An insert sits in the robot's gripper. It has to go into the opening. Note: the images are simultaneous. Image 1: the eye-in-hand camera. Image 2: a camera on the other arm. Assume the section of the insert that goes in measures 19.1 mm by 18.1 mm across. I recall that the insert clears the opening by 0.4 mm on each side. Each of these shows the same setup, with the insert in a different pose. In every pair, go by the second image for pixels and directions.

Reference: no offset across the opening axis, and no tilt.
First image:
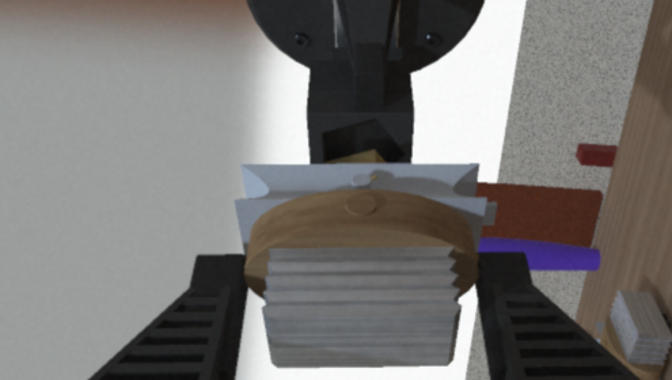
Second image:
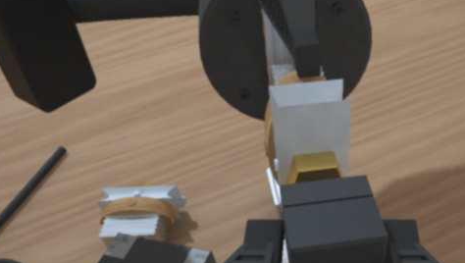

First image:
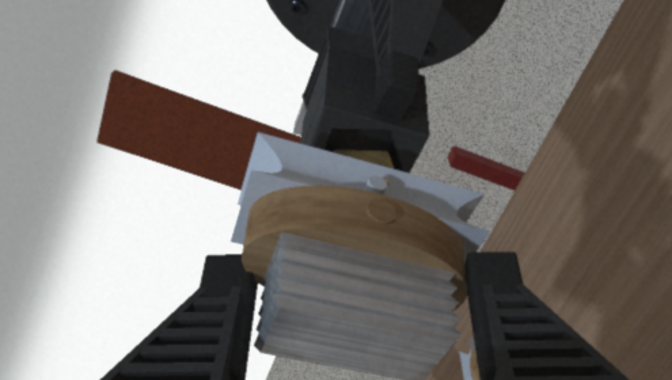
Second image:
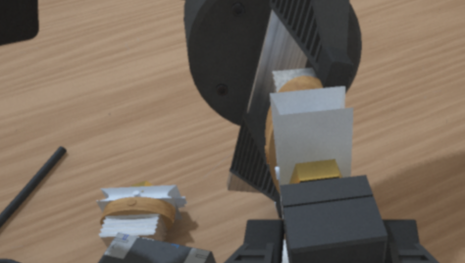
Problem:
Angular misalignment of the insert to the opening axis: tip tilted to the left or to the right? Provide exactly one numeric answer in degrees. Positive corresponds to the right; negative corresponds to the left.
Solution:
0
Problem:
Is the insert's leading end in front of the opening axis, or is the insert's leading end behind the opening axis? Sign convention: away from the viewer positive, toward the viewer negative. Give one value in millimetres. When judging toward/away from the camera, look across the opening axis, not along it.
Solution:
0
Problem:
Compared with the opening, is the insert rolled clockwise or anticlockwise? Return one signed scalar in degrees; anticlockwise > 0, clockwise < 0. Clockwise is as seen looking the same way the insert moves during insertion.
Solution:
0
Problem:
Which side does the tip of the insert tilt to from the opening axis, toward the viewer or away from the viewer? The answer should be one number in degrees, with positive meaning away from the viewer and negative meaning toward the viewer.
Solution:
0

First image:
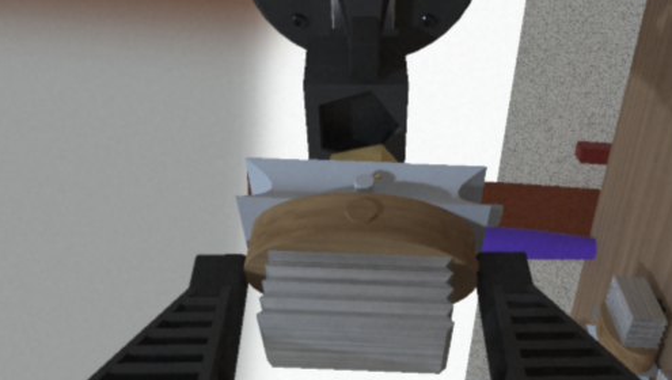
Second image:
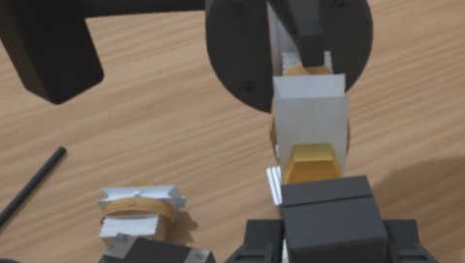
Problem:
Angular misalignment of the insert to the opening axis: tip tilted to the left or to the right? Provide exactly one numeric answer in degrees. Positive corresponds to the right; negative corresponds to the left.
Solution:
-7
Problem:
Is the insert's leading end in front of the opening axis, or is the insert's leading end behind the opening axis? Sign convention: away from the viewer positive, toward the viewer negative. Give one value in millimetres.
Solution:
2
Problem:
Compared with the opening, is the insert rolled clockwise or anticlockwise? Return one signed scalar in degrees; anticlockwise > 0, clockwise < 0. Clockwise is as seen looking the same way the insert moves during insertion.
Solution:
0
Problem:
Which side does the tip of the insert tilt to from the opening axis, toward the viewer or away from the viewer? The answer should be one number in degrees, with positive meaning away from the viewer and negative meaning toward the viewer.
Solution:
3

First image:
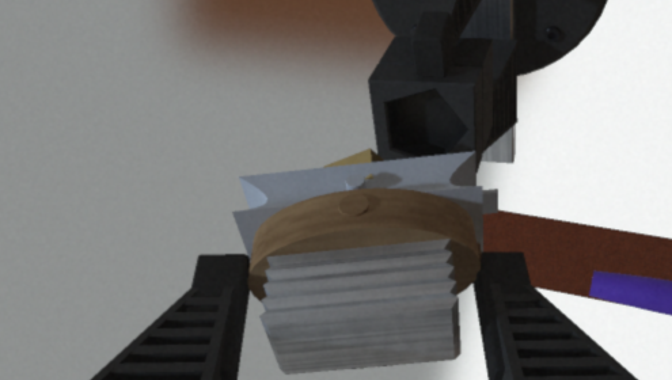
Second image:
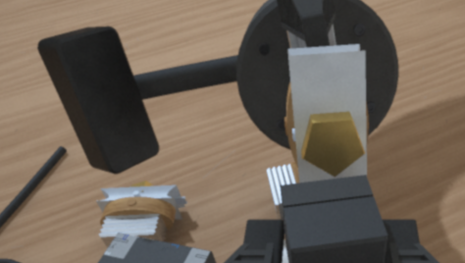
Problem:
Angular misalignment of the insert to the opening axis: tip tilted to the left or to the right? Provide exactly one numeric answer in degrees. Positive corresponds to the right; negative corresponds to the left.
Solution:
-1
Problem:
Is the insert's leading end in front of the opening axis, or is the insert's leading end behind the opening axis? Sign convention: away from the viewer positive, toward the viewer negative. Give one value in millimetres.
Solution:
-10
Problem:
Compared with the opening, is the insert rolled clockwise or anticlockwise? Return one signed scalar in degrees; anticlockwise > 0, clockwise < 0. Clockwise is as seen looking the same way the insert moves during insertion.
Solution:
0
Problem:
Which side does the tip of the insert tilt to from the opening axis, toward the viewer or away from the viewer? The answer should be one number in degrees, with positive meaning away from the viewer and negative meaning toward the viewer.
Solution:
-18

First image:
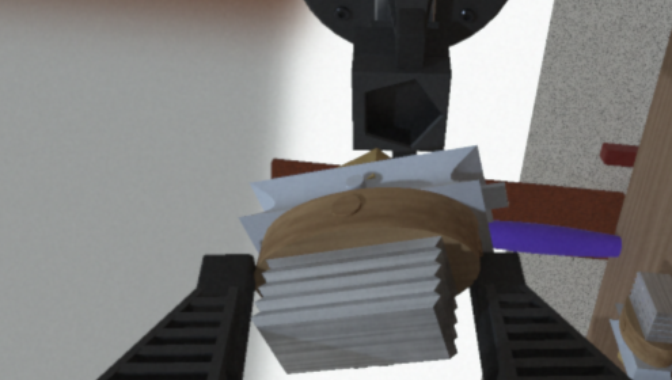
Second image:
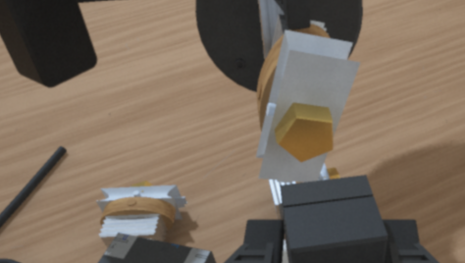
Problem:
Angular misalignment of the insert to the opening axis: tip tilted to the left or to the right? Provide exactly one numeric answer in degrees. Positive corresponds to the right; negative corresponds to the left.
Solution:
-1
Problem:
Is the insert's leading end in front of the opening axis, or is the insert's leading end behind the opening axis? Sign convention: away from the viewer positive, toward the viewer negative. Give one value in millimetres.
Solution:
-6
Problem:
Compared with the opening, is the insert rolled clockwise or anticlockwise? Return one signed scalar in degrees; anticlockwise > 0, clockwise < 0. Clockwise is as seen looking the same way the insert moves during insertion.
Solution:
16
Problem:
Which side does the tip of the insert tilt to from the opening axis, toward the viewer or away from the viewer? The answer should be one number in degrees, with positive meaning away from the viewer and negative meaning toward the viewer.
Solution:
4

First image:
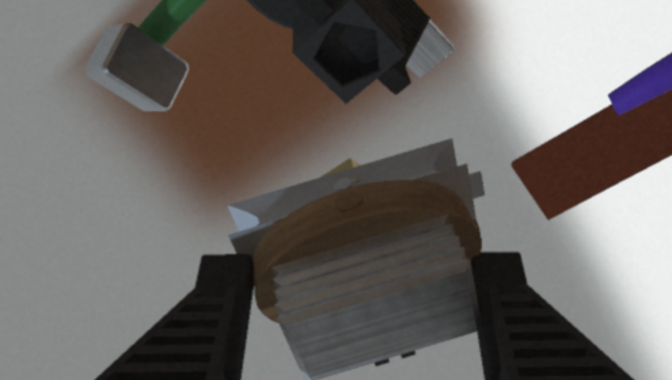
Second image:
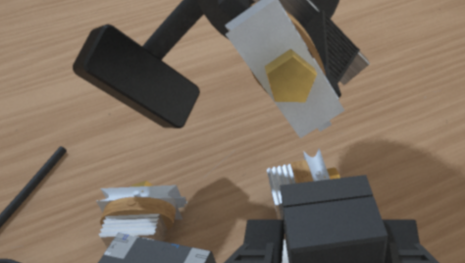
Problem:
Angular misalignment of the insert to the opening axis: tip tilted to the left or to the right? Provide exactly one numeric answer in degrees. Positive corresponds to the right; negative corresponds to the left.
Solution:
2
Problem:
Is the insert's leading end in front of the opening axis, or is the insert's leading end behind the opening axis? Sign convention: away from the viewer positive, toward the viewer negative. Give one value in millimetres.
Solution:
-4
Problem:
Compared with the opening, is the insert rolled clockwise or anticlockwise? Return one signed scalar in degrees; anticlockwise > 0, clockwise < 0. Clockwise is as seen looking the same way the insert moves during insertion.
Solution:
-28
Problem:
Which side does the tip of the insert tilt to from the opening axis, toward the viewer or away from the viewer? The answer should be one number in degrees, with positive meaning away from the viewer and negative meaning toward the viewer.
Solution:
-8
